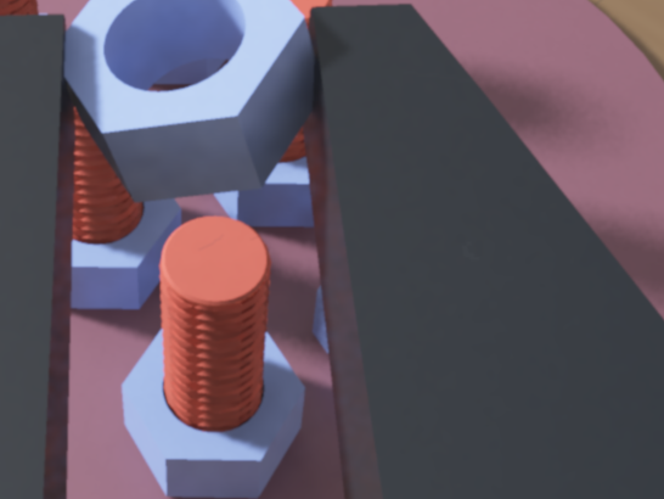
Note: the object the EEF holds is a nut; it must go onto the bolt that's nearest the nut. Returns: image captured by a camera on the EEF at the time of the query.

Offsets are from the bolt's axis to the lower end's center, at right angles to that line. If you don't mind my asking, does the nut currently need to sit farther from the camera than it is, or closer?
farther
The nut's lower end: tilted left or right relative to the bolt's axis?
Right
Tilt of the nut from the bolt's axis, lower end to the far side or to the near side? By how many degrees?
Far side, 1 deg
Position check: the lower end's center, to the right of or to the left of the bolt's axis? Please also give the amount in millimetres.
Left, 1.2 mm
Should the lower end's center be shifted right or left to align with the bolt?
Right
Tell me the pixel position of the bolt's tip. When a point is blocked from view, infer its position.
[215, 258]
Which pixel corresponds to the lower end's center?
[201, 110]
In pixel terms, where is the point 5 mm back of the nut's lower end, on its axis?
[185, 67]
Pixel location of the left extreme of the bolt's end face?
[161, 257]
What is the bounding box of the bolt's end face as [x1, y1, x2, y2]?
[161, 214, 269, 303]
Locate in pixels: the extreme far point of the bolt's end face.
[215, 214]
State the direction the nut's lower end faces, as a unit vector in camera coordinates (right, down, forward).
[0.25, 0.63, 0.73]
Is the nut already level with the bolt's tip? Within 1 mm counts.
No
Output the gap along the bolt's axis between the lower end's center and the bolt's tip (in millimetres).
23.8 mm
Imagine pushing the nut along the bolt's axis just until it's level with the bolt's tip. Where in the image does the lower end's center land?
[201, 289]
